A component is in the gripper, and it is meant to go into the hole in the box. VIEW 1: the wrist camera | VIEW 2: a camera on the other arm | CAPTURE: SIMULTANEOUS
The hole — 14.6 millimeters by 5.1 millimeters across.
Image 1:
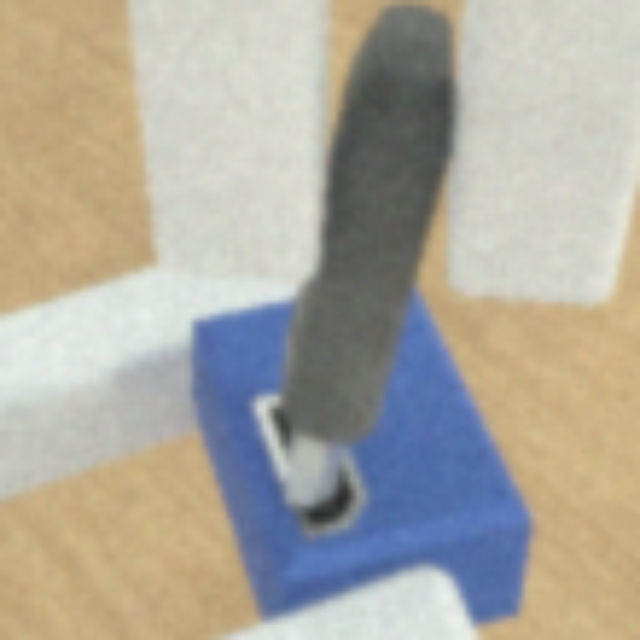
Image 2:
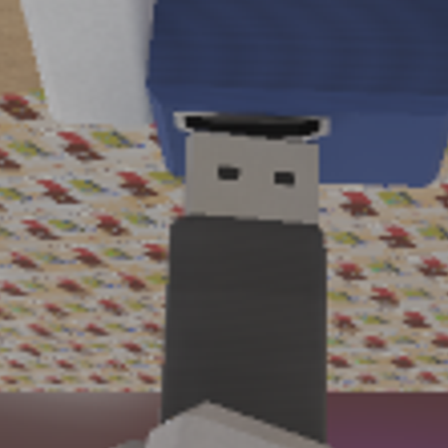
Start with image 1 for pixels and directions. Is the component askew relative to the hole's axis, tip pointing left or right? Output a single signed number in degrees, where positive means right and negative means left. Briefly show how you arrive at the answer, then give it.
Tip at (312, 449)
30 mm back along its center line: (375, 201)
If it were straight, that would be at (318, 214)
The difference has a component of 57.0 px right
At about 11.92 px/mm, that's 57.0 / 11.92 = 4.8 mm
Its rear end leans asin(4.8 / 30) = 9° that way, so its tip points left
Final answer: -9
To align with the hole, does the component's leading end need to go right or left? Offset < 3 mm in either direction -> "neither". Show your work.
Tip at (312, 449), hole at (313, 459)
Gap along the axis ≈ 1.5 mm
Pushed straight in, it lands at (312, 460)
Its miss has a component of 0.6 px left
Scale that way ≈ 10.63 px/mm
Offset = 0.6 / 10.63 = 0.1 mm
Final answer: neither
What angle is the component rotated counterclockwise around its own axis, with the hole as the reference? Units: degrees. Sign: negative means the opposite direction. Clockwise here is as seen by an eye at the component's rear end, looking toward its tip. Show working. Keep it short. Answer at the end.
Across its tip, its midline runs from (289, 445) to (336, 454)
Matched to the hole, that would run from (290, 452) to (335, 447)
So it's rolled about 22° clockwise
Final answer: -22
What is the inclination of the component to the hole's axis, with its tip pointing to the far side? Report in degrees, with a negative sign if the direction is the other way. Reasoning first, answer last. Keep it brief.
If it were straight, the component would be seen about 39° from end-on
It's seen about 44° from end-on
Its rear end leans 44 - 39 = 5° to the far side, so its tip points to the near side
Final answer: -5
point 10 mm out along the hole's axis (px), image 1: (315, 387)
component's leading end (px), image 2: (250, 139)
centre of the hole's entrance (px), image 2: (252, 126)
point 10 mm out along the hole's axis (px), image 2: (247, 216)
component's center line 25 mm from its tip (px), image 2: (244, 388)
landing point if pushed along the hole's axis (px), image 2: (251, 126)
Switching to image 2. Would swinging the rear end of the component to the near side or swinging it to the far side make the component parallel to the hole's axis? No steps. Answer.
near side
